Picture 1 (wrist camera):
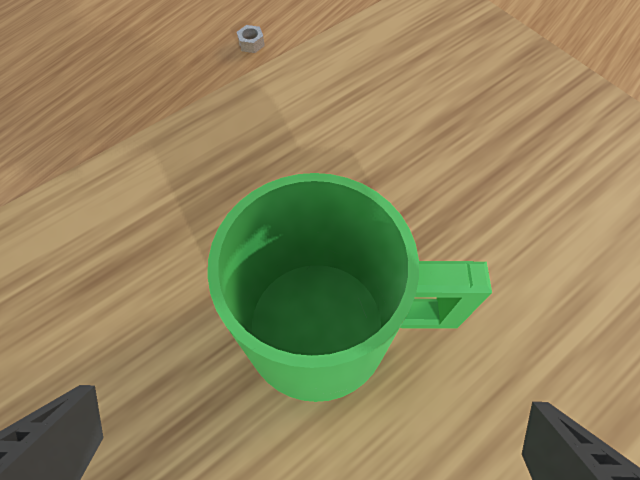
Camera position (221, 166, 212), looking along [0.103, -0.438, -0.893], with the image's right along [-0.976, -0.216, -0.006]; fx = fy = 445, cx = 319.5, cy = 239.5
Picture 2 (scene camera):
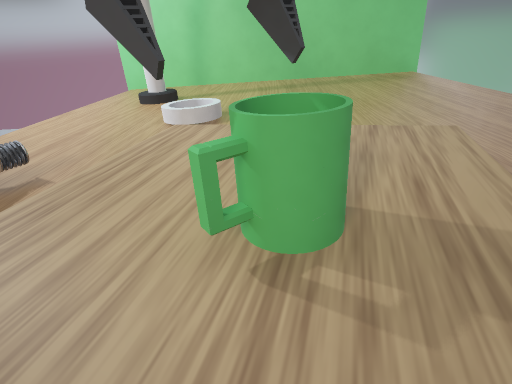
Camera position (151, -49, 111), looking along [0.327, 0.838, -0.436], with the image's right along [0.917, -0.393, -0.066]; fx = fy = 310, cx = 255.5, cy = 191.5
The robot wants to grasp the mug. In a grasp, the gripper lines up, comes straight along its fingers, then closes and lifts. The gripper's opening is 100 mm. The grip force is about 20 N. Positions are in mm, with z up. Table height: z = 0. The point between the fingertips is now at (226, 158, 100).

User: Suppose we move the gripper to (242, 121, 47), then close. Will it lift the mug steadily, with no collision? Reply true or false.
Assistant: true

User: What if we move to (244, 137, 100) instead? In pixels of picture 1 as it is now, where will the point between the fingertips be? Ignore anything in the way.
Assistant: (260, 318)

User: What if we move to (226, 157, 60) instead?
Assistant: (314, 429)

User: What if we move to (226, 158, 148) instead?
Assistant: (302, 389)

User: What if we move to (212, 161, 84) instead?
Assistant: (359, 450)
